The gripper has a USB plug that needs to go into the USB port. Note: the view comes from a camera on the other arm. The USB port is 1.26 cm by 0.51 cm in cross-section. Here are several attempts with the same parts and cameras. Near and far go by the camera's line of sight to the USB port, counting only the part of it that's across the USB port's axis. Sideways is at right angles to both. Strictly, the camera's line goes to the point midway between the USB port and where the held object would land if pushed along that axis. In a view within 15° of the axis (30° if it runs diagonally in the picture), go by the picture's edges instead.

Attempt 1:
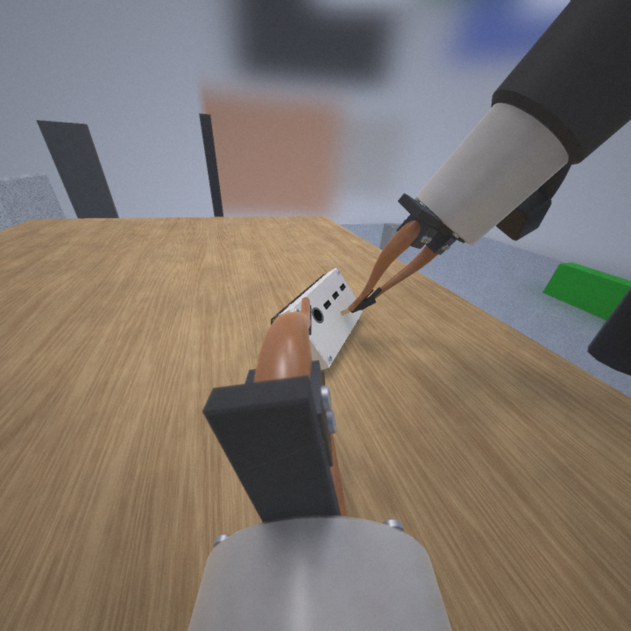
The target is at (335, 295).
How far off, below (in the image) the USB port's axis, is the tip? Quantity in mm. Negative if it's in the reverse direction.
19.6
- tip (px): (344, 312)

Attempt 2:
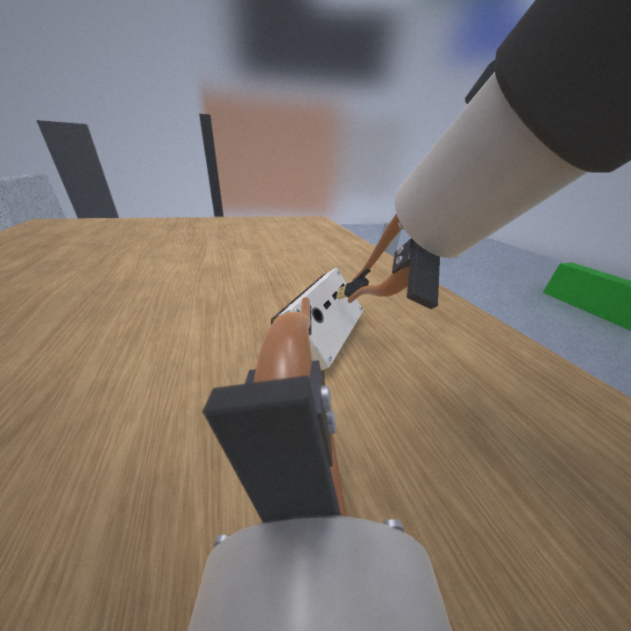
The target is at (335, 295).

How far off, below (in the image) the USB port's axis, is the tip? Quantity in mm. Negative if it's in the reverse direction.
0.3
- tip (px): (338, 293)

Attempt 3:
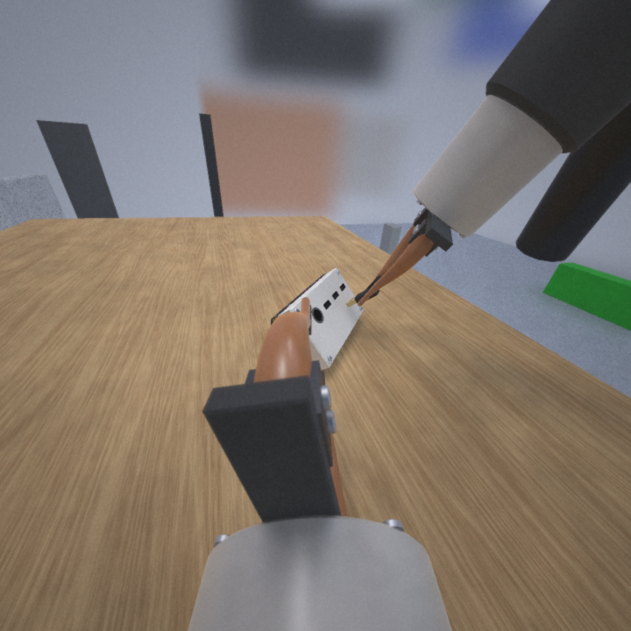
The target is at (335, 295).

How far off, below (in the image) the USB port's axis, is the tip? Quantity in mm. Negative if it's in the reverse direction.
14.0
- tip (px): (348, 303)

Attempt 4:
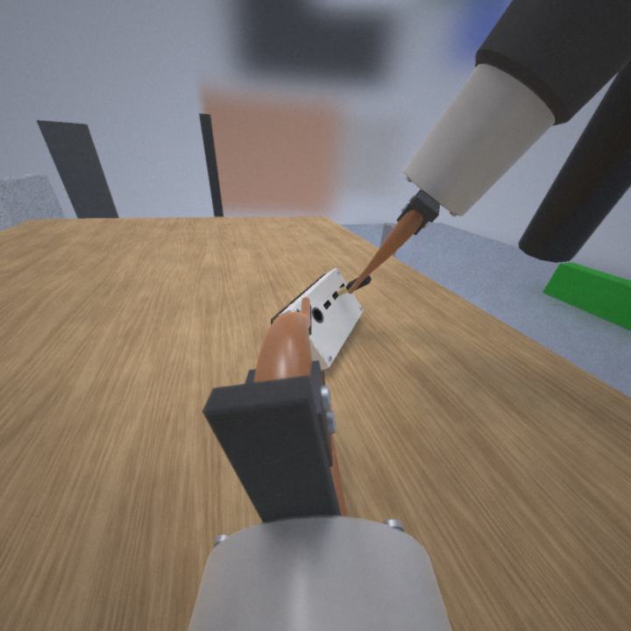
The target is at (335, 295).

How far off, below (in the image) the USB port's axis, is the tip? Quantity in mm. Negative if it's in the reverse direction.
-0.9
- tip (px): (339, 292)

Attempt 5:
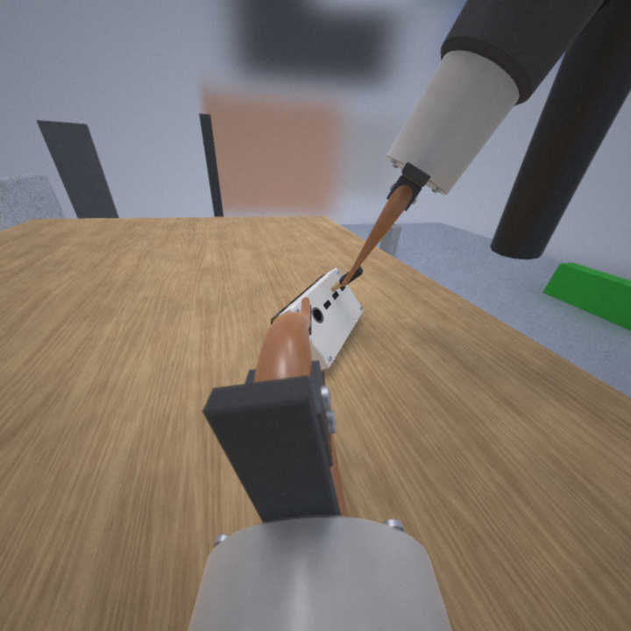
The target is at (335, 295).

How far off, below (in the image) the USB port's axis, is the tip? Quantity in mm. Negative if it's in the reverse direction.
-7.3
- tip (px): (332, 288)

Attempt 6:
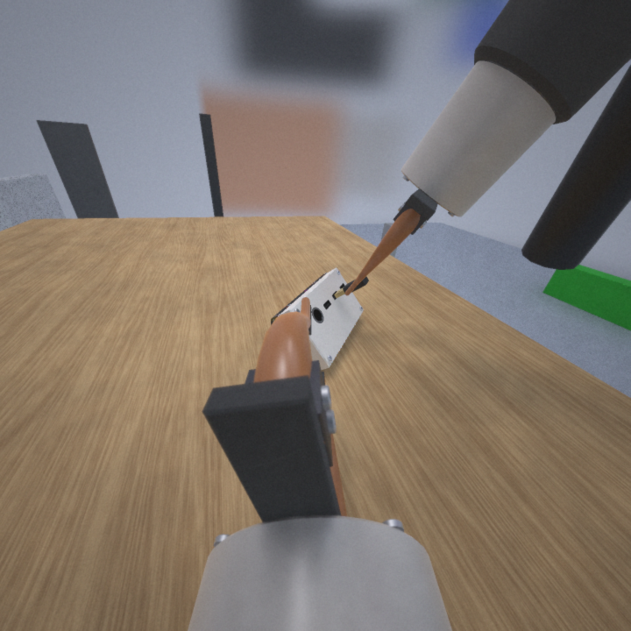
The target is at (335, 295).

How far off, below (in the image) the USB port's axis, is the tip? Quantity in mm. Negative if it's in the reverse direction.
0.0
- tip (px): (337, 294)

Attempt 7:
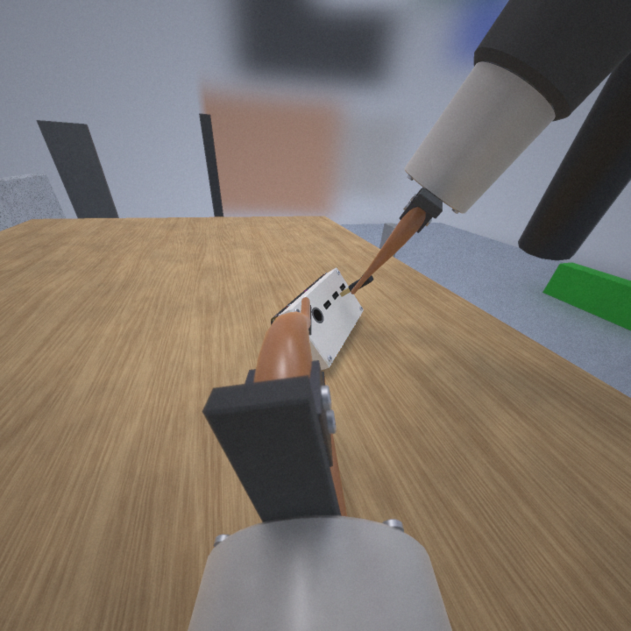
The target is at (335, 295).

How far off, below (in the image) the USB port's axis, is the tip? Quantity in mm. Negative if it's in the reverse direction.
1.9
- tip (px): (342, 293)

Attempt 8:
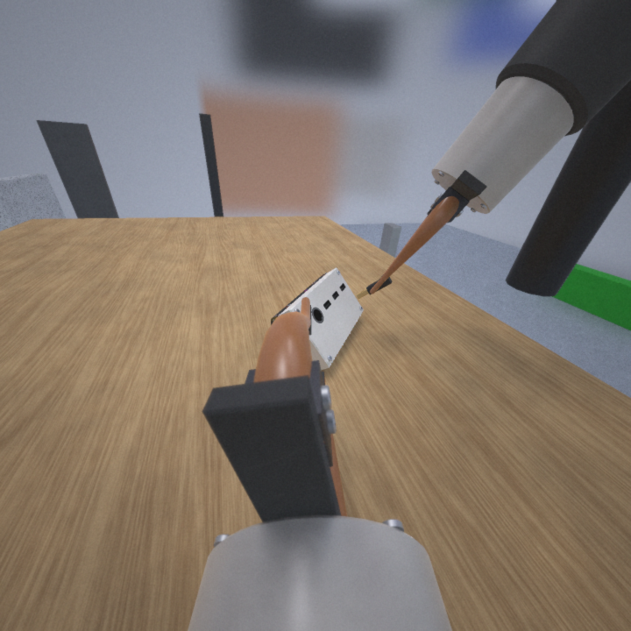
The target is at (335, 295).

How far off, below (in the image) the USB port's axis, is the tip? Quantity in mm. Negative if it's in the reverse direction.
11.3
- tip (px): (358, 296)
